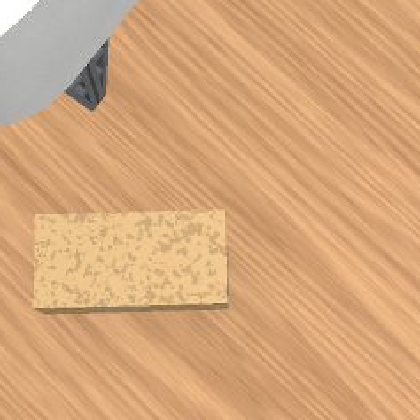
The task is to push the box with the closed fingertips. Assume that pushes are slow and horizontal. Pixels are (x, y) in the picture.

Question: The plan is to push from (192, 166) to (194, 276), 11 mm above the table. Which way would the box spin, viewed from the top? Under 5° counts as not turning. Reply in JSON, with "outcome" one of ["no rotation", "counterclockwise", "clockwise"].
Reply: {"outcome": "clockwise"}
